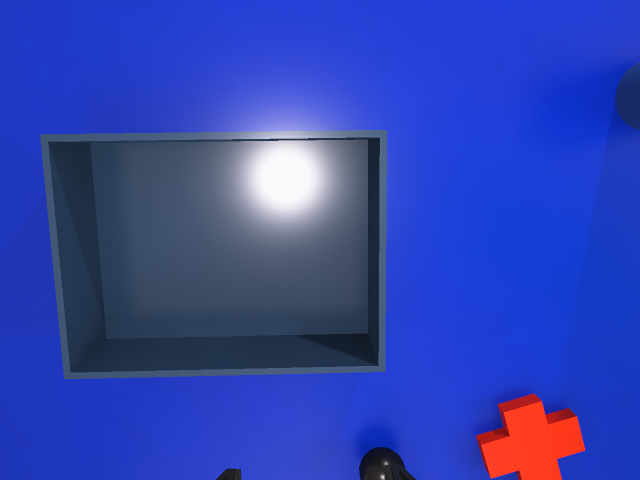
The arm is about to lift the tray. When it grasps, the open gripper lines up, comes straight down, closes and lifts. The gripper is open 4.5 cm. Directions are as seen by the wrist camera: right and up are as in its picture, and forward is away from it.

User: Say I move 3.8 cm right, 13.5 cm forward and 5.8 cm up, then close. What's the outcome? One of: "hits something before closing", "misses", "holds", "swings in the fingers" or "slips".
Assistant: misses

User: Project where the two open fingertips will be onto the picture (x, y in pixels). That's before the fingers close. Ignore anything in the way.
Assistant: [343, 269] and [422, 268]

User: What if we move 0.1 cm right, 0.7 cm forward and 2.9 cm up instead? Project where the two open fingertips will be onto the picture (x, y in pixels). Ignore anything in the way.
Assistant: [247, 382] and [384, 379]

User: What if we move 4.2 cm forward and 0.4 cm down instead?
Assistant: [257, 442] and [371, 439]

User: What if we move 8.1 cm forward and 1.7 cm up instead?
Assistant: [267, 364] and [363, 362]
